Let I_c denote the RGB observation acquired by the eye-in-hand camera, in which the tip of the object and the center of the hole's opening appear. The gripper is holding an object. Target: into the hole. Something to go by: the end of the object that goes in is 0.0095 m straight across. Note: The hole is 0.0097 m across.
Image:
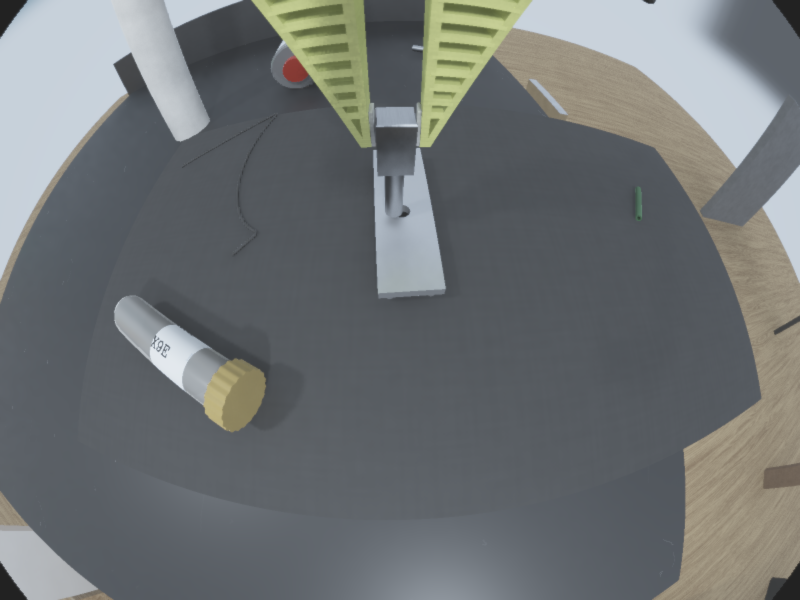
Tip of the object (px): (393, 210)
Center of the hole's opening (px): (401, 211)
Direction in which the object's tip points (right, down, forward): [-0.03, 0.42, 0.91]
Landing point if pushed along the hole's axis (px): (393, 215)

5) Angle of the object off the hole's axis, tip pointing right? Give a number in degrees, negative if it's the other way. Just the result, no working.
-2

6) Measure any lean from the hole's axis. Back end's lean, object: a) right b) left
a

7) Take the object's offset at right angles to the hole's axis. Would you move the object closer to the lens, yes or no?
No

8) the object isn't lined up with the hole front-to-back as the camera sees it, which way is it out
forward, toward the camera

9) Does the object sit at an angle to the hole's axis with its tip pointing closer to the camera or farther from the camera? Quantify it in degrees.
0 deg
